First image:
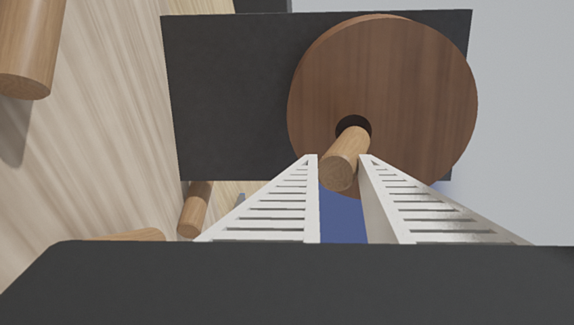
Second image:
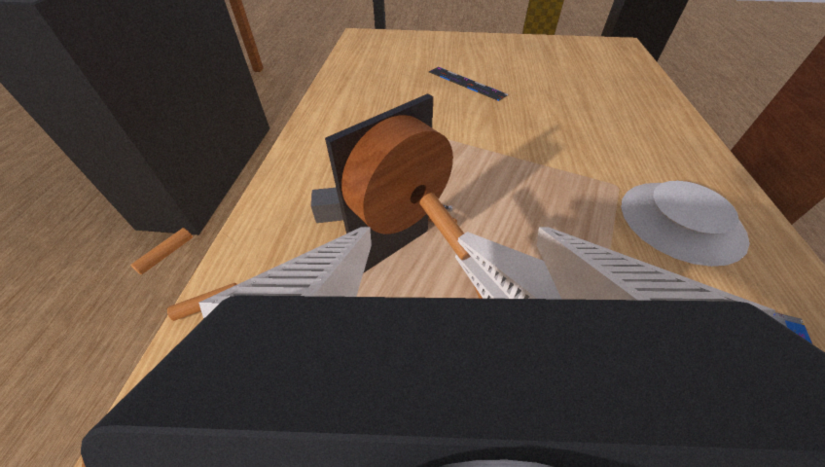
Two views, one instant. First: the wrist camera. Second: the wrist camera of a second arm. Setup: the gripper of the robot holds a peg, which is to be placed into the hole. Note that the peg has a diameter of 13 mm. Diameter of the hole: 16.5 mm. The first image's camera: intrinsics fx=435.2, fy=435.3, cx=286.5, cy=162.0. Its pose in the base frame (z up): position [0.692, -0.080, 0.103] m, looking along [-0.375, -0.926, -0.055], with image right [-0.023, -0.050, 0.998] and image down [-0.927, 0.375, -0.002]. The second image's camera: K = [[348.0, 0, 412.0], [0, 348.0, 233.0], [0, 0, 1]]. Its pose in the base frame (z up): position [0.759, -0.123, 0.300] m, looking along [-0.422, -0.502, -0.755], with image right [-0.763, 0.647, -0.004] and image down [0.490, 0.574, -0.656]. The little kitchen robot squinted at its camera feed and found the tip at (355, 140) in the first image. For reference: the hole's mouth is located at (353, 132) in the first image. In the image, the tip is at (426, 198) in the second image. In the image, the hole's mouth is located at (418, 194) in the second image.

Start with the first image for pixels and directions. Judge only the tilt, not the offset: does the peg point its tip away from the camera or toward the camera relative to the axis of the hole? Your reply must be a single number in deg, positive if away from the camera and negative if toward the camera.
11
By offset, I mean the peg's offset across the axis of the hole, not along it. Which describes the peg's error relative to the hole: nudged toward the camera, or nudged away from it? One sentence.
It's nudged away from the camera.
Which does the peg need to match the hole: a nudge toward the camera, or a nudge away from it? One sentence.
It needs a nudge toward the camera.
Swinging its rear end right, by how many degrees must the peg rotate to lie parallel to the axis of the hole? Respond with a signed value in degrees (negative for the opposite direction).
9
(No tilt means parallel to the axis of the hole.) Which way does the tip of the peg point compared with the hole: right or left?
Right
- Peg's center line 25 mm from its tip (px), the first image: (347, 153)
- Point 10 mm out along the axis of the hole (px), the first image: (355, 139)
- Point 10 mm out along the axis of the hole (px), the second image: (427, 201)
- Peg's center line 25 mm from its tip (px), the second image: (445, 223)
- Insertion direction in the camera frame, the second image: [-0.65, -0.57, 0.50]
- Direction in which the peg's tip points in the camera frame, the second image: [-0.52, -0.76, 0.38]
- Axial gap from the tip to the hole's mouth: 7.2 mm
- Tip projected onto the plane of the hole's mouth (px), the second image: (420, 193)
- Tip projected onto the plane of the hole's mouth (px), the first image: (353, 135)
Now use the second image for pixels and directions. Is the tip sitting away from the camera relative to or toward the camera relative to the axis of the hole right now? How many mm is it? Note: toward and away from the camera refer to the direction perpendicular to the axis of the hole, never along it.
0.8 mm away
